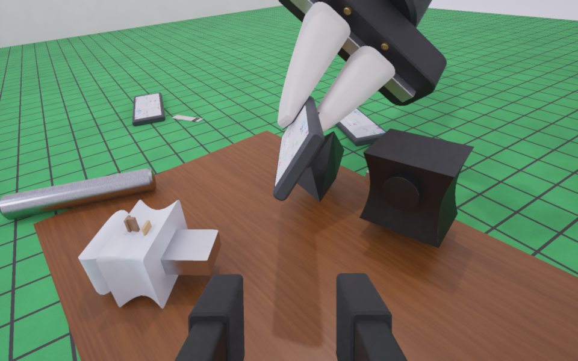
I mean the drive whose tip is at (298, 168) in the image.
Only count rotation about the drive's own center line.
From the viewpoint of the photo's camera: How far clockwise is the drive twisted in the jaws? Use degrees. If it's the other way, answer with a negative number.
-8.8
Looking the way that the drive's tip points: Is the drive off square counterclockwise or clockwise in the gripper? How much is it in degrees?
clockwise, 8.8 deg
